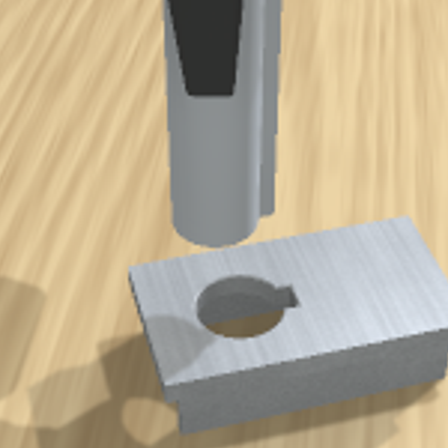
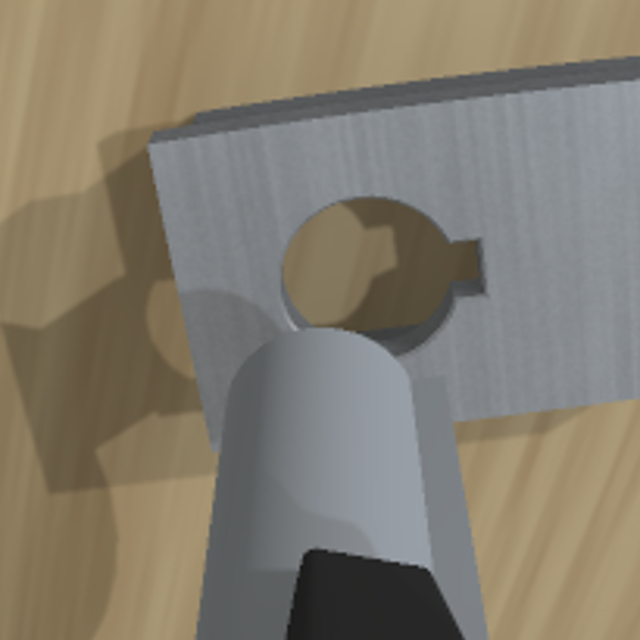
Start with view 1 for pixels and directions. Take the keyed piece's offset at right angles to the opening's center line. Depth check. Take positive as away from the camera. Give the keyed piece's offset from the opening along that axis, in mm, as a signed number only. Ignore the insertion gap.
-2.8

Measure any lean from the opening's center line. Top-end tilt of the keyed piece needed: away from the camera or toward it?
The top end needs tilting 2° away from the camera.

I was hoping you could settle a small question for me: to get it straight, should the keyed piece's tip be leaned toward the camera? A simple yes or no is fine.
Yes

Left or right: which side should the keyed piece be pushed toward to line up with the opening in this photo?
right
